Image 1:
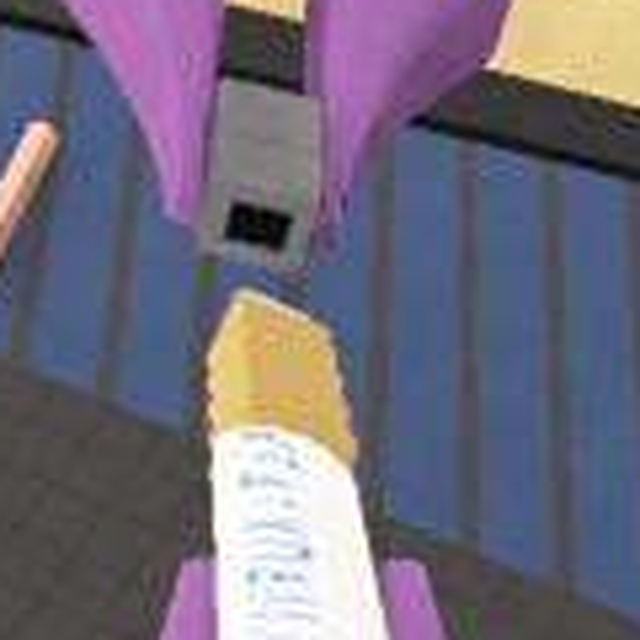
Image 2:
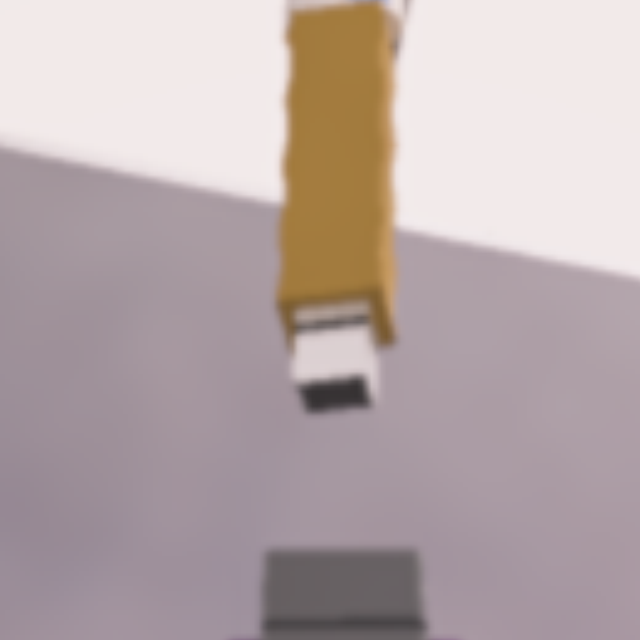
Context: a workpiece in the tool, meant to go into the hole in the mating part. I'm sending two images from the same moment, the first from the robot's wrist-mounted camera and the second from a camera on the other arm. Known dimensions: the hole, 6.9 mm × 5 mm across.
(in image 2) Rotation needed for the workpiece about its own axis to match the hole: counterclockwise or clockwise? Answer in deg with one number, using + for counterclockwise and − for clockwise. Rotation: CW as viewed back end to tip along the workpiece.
10.8
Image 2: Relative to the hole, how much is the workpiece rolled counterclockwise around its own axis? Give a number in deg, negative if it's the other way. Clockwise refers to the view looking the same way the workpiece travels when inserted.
-10.8
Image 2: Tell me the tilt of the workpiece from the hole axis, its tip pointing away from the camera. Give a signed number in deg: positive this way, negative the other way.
17.0
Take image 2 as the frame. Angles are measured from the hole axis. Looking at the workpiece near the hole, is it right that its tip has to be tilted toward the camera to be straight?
Yes
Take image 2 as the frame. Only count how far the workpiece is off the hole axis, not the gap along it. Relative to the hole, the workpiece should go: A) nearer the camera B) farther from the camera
B
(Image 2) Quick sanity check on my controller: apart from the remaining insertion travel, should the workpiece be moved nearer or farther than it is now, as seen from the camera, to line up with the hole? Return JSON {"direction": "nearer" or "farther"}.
{"direction": "farther"}
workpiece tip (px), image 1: [266, 321]
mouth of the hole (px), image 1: [258, 226]
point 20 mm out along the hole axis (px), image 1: [254, 324]
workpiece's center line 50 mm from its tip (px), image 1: [286, 485]
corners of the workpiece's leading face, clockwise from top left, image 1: [245, 288], [305, 314], [285, 354], [226, 328]
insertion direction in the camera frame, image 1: [0.02, -0.62, 0.79]
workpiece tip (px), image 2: [335, 394]
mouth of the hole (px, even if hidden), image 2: [342, 599]
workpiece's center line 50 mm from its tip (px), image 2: [343, 16]
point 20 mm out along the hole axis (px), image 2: [340, 461]
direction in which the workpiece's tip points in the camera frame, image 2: [-0.01, 0.84, -0.54]
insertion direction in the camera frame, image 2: [0.01, 0.65, -0.76]
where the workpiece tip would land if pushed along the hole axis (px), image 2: [337, 562]
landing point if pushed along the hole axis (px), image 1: [269, 198]
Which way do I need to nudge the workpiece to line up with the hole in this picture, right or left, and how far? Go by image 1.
Left, 1 mm
